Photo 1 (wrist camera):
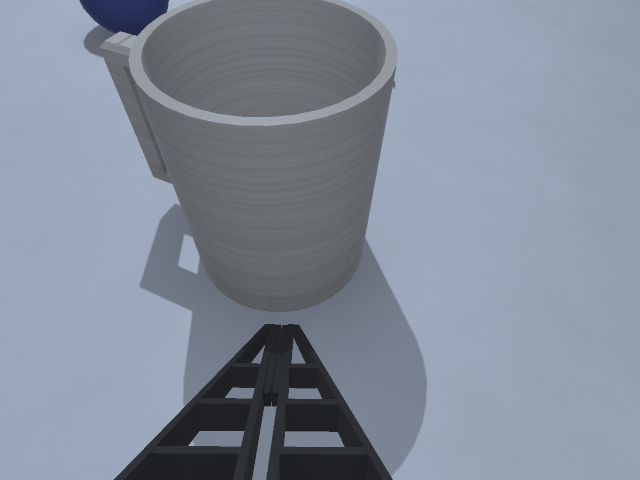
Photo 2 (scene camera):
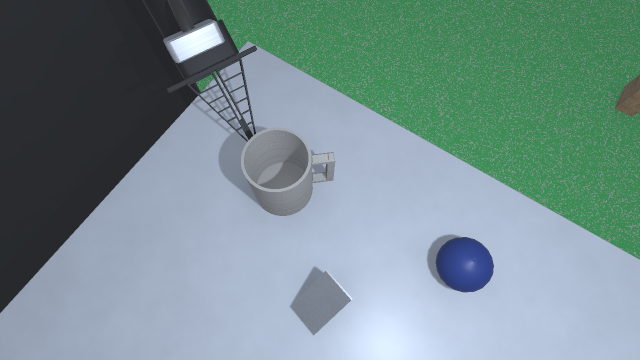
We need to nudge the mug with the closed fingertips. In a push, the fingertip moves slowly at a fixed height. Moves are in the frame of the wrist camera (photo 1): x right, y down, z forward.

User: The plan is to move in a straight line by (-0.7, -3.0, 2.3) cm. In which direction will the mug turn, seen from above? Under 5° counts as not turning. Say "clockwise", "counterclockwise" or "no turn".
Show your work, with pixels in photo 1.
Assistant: The push goes from (282, 330) to (269, 240).
In photo 1, it goes mostly up.
The center of mass is at (264, 173). Projected to the push's height, it's at (266, 185).
The push's line passes through the center of mass.
Pushing up, through the center of mass, slides it with almost no turn.
Answer: no turn

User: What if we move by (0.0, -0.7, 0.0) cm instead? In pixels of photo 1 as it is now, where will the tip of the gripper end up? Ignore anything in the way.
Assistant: (282, 309)

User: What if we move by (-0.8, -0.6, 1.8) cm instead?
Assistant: (264, 303)
